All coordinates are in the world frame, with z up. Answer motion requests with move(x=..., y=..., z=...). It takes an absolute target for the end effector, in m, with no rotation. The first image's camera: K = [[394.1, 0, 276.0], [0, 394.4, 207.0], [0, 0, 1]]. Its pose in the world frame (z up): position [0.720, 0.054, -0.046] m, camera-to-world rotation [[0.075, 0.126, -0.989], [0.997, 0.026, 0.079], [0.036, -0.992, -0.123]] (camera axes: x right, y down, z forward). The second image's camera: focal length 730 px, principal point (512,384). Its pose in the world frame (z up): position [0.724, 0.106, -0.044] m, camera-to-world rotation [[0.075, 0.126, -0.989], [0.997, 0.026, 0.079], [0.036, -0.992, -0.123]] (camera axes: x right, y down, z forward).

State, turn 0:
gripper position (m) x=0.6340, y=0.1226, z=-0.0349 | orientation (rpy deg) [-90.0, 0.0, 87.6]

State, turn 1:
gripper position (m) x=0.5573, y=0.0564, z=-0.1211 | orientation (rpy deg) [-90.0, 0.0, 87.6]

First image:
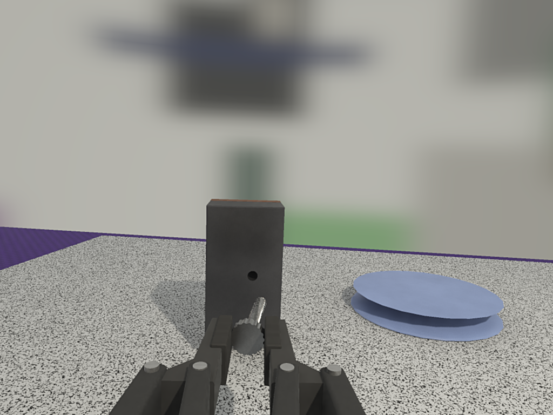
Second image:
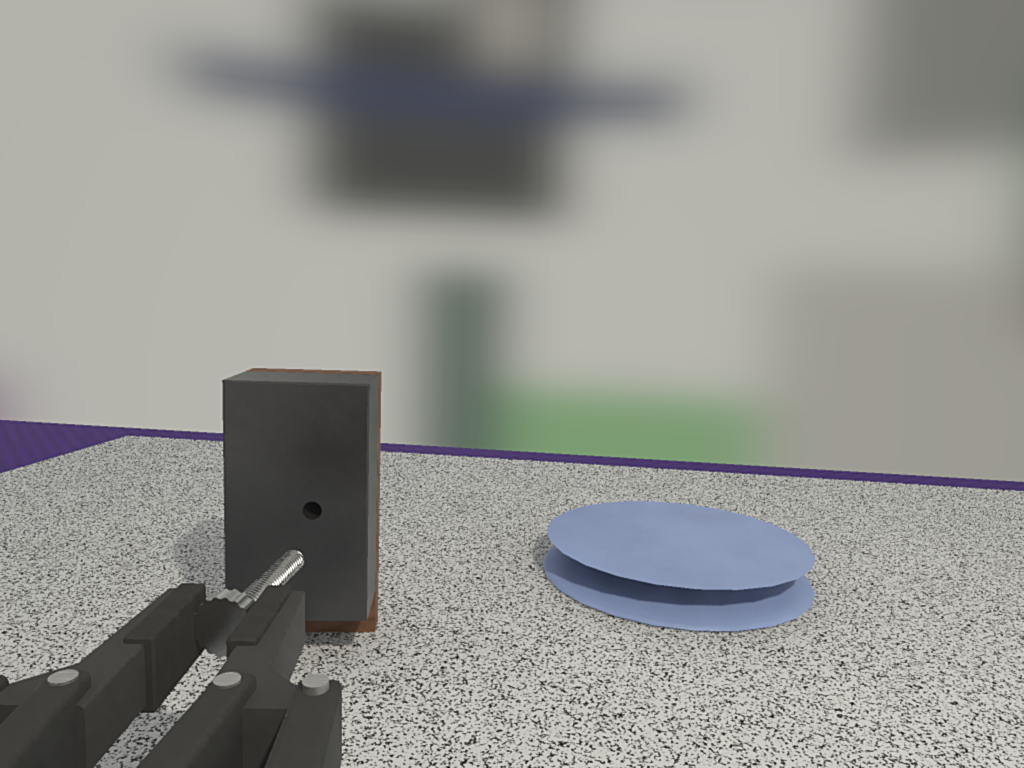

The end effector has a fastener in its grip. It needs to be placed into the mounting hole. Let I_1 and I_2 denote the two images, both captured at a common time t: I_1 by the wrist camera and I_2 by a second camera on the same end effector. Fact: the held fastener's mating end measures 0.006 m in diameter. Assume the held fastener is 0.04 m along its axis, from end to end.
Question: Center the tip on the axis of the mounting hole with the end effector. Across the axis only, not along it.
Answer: move(x=0.5573, y=0.0528, z=-0.1206)
